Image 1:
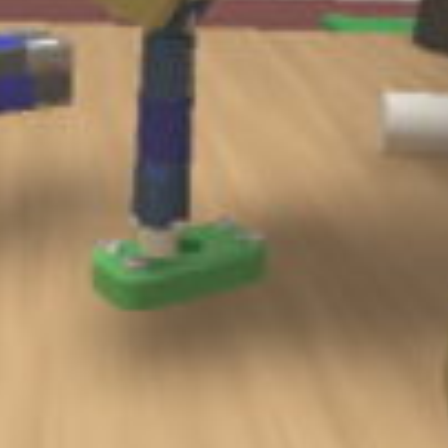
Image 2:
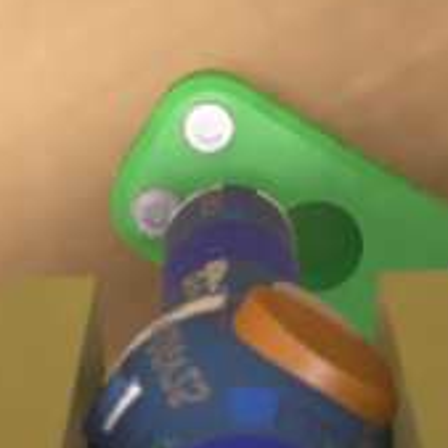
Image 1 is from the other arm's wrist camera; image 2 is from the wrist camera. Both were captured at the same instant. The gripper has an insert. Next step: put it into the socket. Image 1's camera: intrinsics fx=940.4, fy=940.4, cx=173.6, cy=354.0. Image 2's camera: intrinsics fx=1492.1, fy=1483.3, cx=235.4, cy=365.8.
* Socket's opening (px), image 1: (182, 245)
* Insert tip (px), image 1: (158, 250)
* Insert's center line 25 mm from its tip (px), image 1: (163, 146)
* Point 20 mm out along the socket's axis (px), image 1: (187, 166)
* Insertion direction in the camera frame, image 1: [-0.05, 0.87, 0.50]
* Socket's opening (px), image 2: (316, 247)
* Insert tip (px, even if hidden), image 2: (228, 233)
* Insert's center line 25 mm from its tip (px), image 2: (231, 293)
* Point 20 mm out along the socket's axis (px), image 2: (330, 294)
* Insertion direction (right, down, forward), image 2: [-0.02, -0.31, 0.95]
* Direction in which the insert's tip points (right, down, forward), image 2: [-0.02, -0.31, 0.95]
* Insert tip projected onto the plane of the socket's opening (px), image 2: (228, 229)
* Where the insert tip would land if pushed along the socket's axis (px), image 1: (158, 257)
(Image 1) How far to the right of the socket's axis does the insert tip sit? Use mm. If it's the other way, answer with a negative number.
-6
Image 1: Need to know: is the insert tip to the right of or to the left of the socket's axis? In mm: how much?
6 mm left
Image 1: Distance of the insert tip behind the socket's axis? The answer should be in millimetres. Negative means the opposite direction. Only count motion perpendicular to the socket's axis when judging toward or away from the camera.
-8
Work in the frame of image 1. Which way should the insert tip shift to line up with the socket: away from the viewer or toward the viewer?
Away
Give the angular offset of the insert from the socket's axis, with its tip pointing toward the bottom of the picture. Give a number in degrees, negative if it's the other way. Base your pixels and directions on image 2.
0
